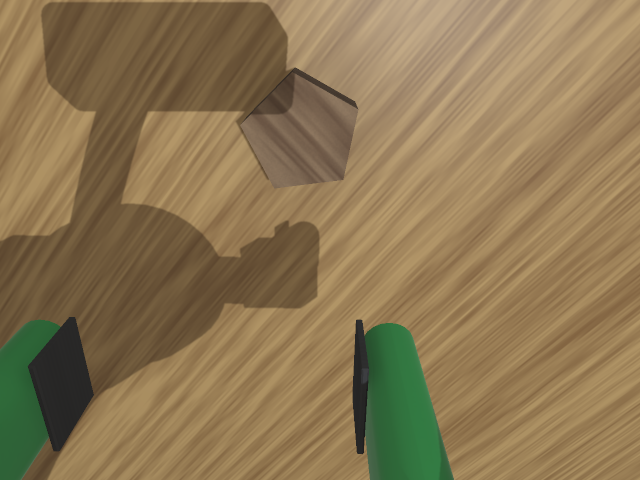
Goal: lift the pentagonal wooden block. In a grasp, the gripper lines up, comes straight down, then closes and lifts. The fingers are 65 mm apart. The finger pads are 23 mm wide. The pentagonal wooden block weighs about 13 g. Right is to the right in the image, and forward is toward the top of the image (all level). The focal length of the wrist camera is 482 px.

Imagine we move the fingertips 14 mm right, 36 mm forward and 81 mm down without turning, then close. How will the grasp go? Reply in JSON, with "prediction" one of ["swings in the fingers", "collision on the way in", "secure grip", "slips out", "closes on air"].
{"prediction": "secure grip"}

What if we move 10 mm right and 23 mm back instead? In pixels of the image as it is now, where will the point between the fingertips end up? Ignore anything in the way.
(266, 428)

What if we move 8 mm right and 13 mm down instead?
(257, 327)

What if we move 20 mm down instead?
(233, 313)

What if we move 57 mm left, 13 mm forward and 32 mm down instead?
(41, 252)

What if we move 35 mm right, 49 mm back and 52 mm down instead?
(348, 375)

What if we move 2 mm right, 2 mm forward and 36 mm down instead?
(248, 279)

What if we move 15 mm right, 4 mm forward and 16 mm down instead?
(284, 307)
